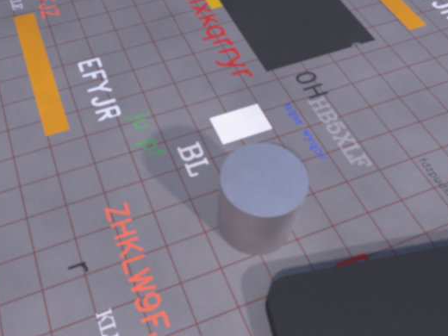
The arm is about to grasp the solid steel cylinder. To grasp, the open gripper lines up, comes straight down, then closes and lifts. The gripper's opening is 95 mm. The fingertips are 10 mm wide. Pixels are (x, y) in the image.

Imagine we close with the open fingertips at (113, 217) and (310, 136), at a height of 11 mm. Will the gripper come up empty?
Yes
